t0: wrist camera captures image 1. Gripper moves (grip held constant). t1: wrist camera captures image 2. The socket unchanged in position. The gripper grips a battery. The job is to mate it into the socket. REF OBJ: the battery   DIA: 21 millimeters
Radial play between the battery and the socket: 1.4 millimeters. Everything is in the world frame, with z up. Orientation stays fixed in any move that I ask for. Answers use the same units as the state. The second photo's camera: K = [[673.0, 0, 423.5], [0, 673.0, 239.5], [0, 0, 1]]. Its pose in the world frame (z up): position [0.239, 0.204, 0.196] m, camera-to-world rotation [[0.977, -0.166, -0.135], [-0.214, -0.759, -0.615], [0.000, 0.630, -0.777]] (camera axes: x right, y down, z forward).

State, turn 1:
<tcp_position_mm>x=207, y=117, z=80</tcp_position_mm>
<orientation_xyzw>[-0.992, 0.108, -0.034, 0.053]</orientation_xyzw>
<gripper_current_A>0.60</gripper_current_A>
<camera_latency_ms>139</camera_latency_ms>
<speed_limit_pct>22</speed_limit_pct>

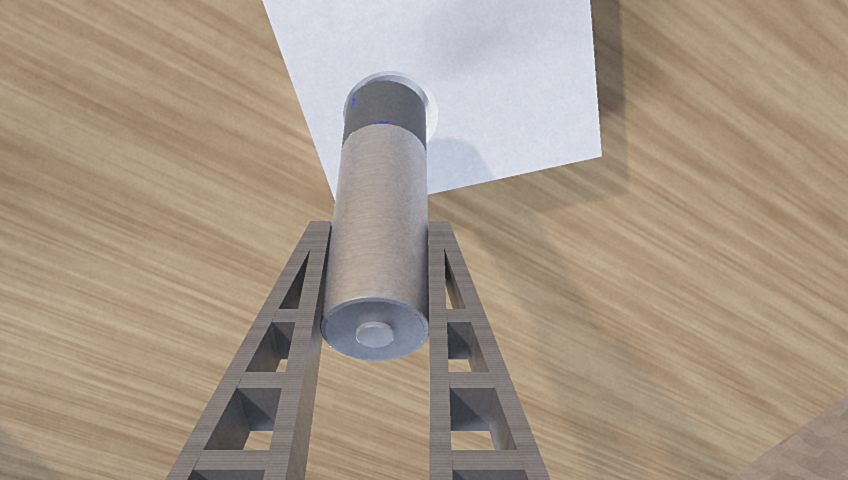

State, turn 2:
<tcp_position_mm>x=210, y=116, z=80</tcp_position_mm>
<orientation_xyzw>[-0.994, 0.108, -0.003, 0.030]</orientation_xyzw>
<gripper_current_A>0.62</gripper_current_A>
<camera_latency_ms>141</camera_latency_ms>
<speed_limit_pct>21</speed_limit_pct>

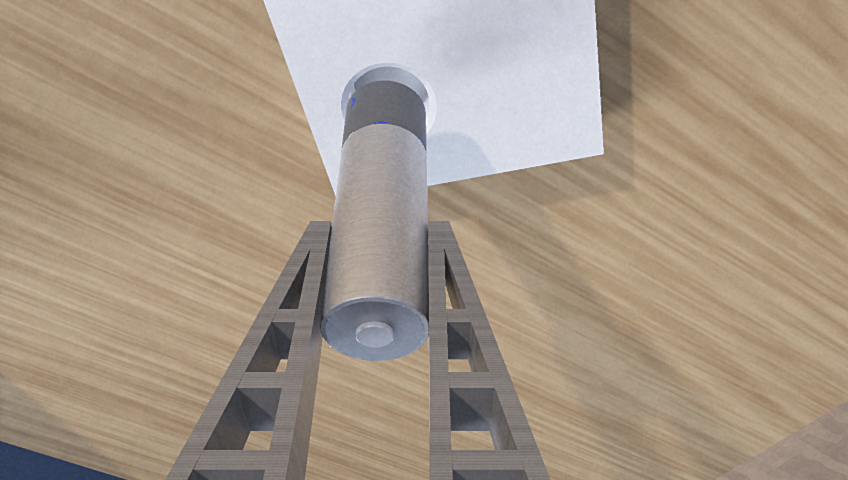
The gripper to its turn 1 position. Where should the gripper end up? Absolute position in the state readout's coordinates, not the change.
x=207, y=117, z=80
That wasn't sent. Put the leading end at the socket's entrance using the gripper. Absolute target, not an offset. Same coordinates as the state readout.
x=208, y=109, z=63
